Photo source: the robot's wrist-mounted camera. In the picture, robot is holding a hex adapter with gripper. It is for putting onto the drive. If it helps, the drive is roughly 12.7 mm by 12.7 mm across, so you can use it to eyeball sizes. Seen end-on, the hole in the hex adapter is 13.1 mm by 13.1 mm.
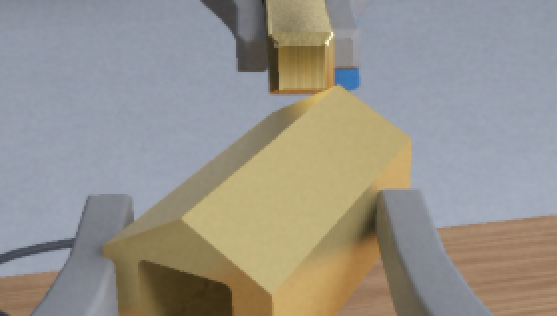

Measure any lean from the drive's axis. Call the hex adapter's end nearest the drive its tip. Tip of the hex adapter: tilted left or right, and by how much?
Right by 28°
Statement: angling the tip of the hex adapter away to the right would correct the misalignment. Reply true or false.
false
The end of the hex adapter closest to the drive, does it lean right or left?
It leans right.
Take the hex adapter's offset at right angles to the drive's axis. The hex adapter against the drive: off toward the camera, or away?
away
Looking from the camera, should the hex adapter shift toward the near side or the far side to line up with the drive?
Near side
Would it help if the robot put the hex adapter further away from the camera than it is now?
No
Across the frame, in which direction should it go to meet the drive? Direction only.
left
